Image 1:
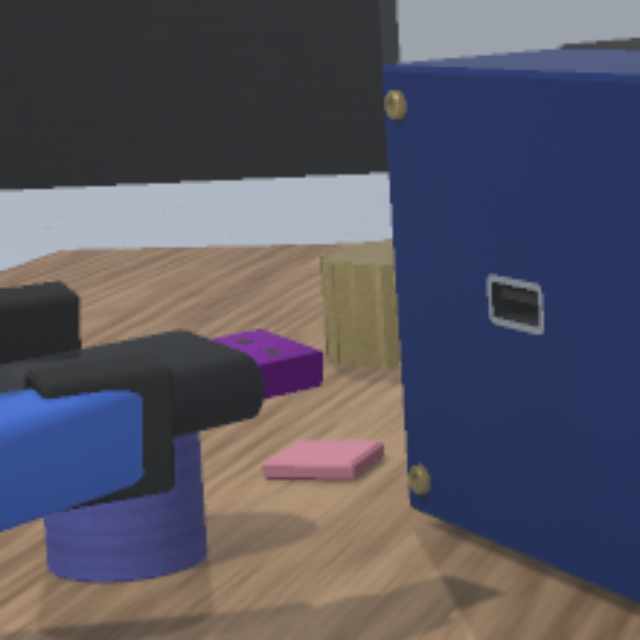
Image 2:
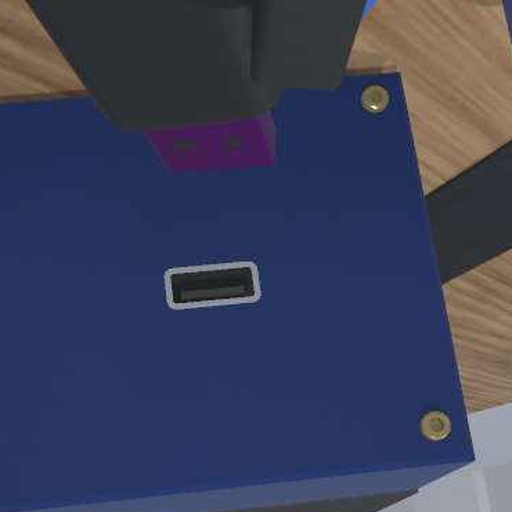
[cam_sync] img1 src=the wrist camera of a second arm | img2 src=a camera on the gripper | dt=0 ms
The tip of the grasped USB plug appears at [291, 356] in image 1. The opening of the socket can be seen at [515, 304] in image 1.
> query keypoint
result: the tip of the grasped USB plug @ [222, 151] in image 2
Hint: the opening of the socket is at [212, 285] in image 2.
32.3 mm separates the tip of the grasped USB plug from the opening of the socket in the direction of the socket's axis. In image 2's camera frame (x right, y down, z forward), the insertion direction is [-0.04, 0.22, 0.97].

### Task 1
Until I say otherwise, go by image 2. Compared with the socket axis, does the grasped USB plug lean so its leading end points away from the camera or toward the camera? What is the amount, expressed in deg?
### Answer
4 degrees away
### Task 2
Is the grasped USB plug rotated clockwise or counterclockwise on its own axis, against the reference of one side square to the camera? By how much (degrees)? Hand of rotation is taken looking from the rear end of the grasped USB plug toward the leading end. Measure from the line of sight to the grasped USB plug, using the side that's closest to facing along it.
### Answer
25 degrees clockwise
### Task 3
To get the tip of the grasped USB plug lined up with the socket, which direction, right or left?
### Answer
Right
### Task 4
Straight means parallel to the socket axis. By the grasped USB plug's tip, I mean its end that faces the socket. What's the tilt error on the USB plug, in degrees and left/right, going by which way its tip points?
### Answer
17° right
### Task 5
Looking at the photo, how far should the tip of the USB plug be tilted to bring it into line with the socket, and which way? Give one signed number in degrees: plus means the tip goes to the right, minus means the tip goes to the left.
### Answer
-17°
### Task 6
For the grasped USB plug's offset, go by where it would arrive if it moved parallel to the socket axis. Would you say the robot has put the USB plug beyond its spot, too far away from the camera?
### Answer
Yes
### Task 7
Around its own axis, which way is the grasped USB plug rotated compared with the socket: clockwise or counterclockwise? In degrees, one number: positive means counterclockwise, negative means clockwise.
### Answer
-9
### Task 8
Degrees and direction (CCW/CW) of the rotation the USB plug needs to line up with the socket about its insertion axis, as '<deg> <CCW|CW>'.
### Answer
9 CCW
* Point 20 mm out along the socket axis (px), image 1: [378, 324]
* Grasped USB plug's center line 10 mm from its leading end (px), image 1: [229, 370]
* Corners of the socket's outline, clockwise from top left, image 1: [490, 281], [538, 291], [540, 328], [492, 316]
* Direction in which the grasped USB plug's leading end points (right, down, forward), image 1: [0.73, -0.08, 0.68]
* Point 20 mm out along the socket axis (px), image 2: [220, 222]
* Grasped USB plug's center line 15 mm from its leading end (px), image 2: [184, 71]
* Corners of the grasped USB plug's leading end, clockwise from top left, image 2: [171, 137], [276, 127], [275, 165], [169, 174]
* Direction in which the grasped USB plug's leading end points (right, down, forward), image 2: [0.25, 0.17, 0.95]
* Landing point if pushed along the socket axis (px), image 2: [209, 270]
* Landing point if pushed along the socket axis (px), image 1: [516, 322]
